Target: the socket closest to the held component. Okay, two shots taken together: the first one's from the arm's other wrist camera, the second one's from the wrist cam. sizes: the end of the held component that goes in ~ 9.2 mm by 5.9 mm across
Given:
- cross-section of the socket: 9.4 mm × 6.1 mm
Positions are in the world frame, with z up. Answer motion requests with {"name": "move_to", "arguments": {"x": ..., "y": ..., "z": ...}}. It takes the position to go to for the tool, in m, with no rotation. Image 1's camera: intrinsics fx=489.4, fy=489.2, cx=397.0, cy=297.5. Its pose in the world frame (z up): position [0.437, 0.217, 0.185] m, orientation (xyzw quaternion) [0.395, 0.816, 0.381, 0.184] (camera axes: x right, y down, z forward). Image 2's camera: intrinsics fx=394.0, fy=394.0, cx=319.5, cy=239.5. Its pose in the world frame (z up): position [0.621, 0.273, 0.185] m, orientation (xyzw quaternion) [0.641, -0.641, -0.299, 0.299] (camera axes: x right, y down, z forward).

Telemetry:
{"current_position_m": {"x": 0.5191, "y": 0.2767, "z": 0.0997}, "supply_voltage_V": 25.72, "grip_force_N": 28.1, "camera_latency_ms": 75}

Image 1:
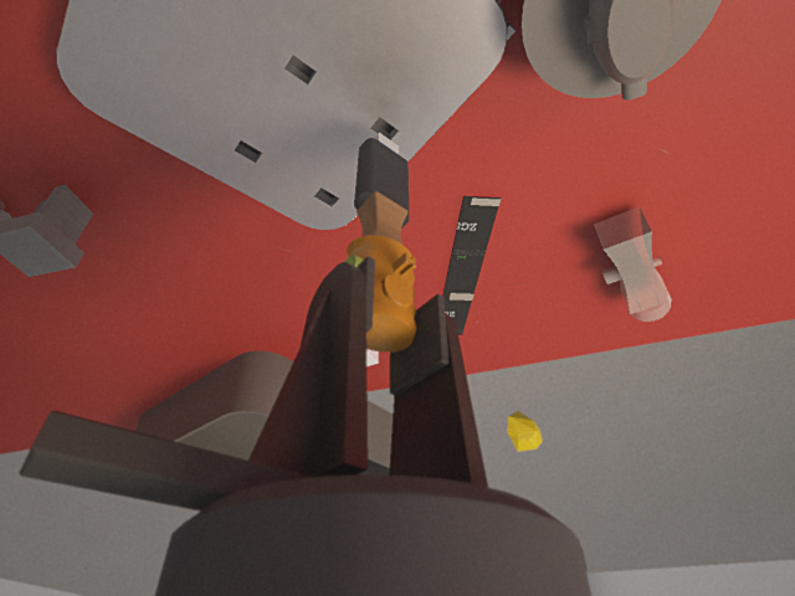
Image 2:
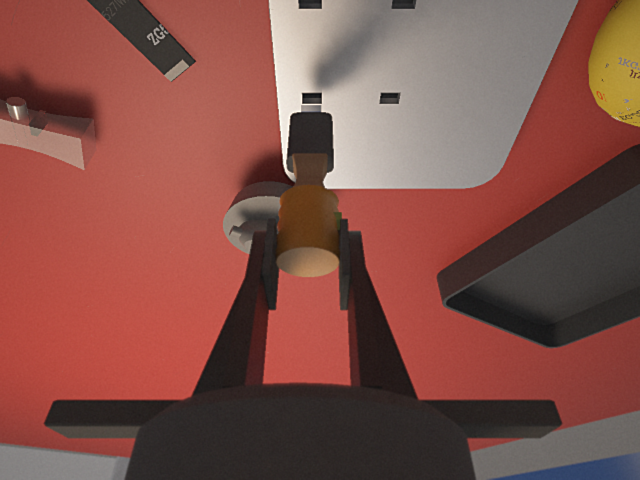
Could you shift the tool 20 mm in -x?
{"name": "move_to", "arguments": {"x": 0.4991, "y": 0.2767, "z": 0.0997}}
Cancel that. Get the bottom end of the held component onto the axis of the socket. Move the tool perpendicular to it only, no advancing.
{"name": "move_to", "arguments": {"x": 0.5191, "y": 0.2767, "z": 0.0997}}
